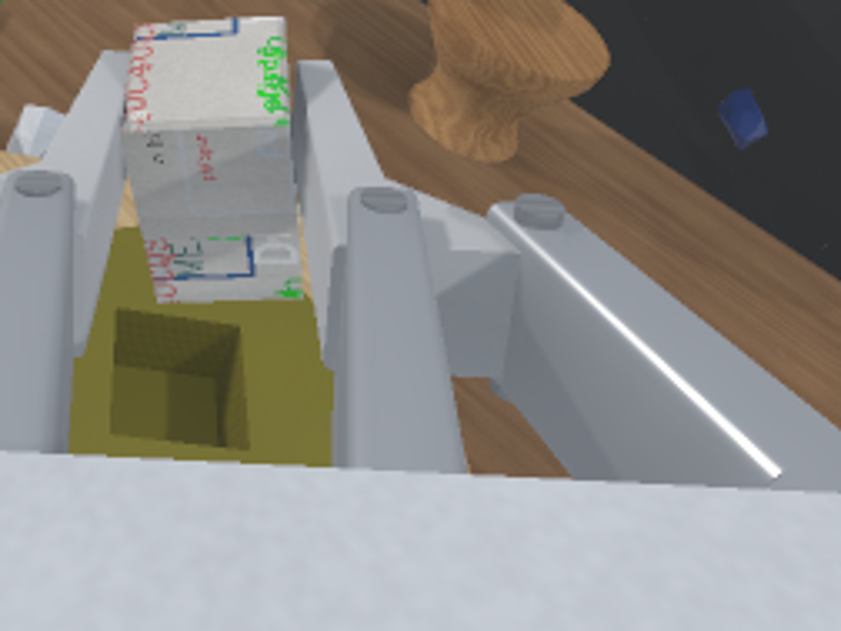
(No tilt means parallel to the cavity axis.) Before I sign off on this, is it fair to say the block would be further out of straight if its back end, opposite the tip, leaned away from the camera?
No
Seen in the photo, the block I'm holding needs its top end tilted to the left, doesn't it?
No
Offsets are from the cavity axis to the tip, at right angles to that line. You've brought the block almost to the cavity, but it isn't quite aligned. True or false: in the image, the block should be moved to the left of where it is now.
False
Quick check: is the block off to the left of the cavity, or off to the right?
It's off to the left.
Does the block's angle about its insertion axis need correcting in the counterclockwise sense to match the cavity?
Yes.
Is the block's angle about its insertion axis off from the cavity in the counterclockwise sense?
No.
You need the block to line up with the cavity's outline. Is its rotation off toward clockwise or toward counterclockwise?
It's off toward clockwise.
